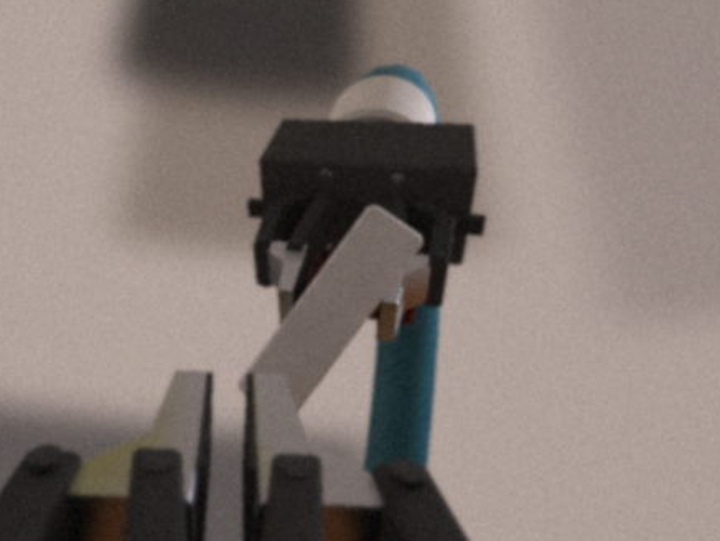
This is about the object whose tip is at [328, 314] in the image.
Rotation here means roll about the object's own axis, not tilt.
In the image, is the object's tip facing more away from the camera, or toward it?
Toward
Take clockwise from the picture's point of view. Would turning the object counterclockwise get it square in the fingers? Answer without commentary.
Yes
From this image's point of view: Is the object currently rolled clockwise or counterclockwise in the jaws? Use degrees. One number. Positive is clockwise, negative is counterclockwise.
30
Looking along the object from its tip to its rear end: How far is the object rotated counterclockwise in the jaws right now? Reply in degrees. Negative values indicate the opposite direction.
-30
